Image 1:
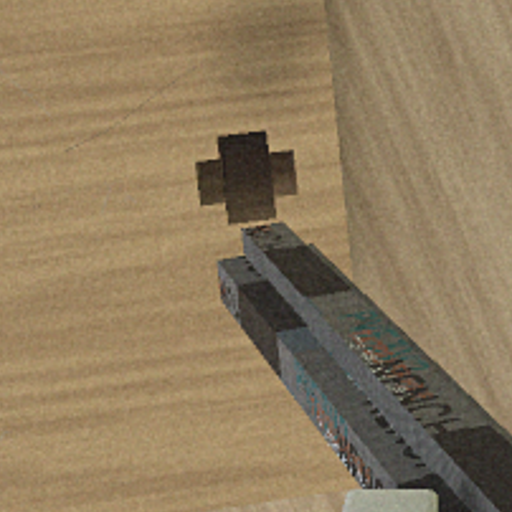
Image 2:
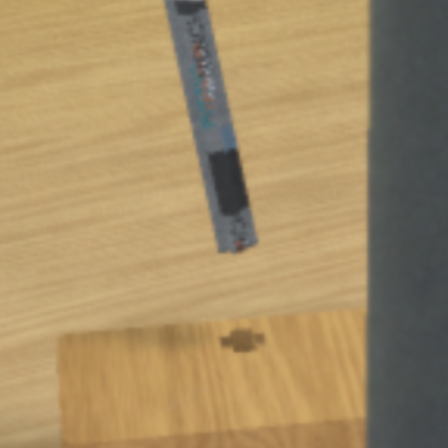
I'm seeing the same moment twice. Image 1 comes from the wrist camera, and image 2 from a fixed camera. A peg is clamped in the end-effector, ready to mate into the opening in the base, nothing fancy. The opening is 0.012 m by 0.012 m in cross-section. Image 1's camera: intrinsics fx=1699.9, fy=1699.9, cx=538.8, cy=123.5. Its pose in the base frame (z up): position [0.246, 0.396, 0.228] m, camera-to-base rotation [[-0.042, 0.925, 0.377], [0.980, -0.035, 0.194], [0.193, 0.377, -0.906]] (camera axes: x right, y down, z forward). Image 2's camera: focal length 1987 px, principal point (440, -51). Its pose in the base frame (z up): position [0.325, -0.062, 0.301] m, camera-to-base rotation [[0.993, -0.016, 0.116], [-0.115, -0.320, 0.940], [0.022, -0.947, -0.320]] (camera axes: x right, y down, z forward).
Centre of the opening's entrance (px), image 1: (247, 178)
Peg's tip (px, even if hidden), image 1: (265, 270)
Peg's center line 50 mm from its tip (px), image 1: (408, 431)
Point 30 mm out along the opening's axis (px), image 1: (257, 292)
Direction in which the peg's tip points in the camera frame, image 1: [-0.38, -0.18, 0.91]
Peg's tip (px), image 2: (238, 248)
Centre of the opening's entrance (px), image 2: (243, 340)
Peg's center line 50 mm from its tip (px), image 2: (198, 63)
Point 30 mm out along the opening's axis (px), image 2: (241, 238)
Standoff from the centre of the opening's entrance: 26.6 mm
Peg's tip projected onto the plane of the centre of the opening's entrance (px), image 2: (239, 338)
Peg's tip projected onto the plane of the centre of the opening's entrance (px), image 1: (255, 171)
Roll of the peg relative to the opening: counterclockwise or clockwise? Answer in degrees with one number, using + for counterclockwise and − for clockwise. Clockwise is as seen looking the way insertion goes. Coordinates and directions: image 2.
-2
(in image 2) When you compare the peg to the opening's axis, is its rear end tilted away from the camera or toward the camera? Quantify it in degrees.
Away, 11 degrees
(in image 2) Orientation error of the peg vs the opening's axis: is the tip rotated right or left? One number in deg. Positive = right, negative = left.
11
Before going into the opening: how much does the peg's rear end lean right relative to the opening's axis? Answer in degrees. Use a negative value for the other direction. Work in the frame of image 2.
-11
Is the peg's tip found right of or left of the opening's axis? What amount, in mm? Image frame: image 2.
Left, 0.9 mm
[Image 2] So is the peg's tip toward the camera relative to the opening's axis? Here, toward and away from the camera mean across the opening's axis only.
No
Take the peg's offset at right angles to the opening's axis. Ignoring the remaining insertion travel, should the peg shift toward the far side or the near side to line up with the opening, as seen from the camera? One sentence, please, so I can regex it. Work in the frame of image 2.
It should shift toward the near side.
